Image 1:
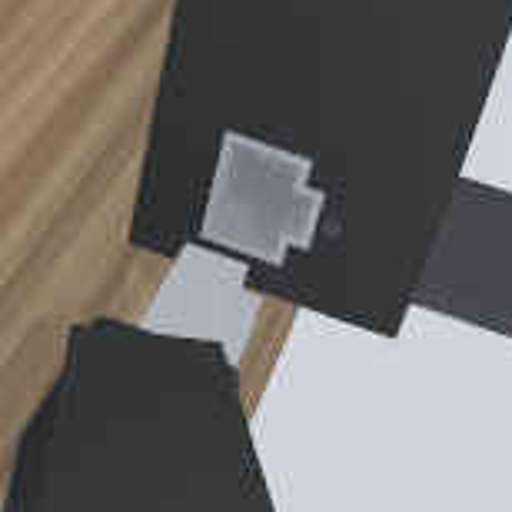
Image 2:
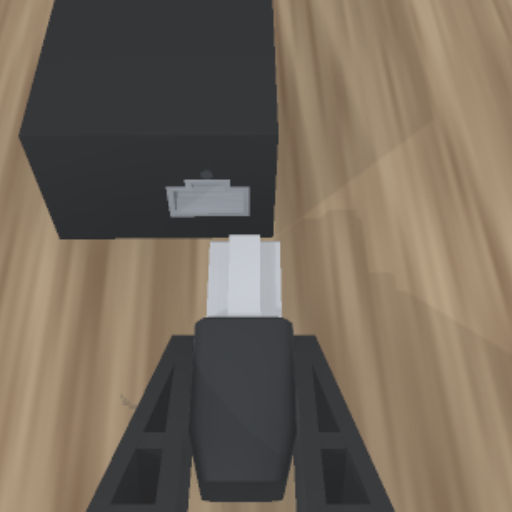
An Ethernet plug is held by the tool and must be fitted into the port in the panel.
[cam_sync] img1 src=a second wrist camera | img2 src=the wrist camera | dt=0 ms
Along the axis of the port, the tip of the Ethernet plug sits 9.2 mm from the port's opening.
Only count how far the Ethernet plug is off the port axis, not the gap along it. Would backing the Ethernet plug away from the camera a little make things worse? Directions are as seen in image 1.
Yes

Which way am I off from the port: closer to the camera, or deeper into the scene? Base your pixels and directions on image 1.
Deeper into the scene.

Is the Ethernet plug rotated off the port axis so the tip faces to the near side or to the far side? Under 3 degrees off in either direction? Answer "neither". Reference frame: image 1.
neither
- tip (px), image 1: (206, 294)
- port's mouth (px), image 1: (254, 200)
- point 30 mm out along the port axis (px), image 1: (153, 390)
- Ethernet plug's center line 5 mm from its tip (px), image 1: (191, 324)
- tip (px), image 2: (245, 250)
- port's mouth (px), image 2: (209, 202)
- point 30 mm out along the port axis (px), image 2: (203, 371)
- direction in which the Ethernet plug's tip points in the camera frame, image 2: [-0.01, -0.75, 0.66]
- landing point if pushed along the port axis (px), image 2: (244, 204)
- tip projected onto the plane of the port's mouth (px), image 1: (234, 242)
